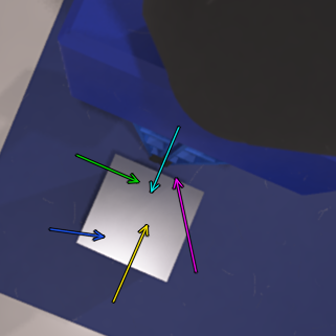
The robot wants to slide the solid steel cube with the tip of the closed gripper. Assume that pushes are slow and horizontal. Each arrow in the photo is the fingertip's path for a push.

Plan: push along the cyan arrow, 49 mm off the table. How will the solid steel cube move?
It slides along with almost no turn.

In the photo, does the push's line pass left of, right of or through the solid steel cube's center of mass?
Through it

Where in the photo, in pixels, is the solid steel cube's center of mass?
[136, 217]
